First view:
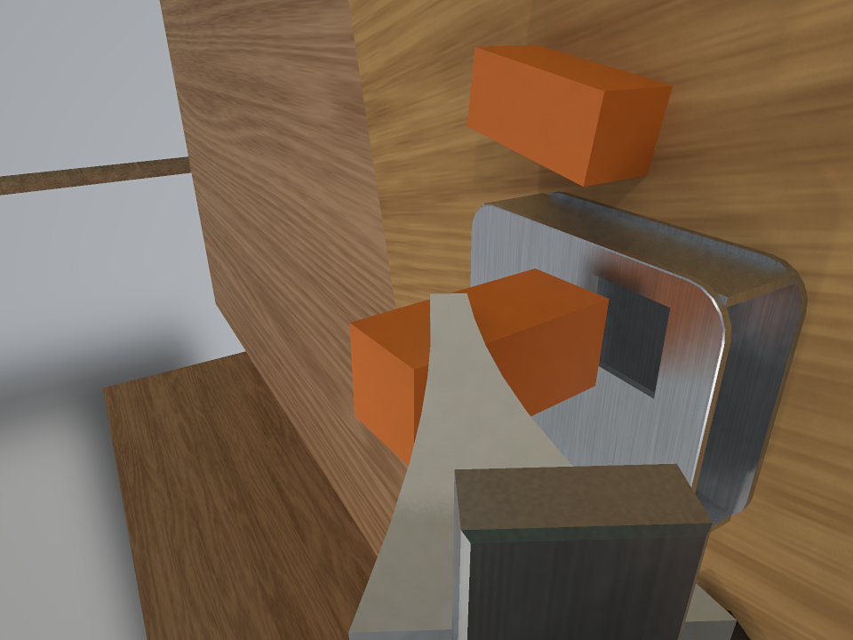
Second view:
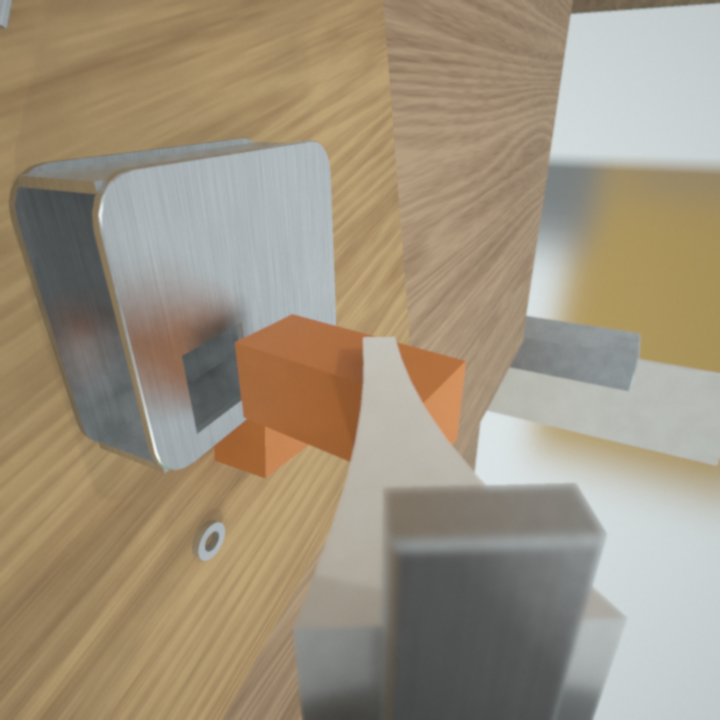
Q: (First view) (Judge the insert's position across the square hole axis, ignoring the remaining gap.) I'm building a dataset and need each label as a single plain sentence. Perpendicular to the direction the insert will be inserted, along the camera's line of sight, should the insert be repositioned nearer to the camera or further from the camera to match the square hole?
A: It should be repositioned nearer to the camera.
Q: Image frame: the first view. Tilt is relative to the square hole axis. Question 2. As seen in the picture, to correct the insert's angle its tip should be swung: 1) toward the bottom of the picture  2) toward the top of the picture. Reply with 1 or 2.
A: 1
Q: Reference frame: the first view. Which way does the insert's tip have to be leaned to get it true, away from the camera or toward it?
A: Toward
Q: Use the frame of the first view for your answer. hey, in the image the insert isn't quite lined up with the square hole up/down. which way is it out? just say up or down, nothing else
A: up
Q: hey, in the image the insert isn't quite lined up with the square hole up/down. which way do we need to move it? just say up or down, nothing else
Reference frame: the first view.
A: down
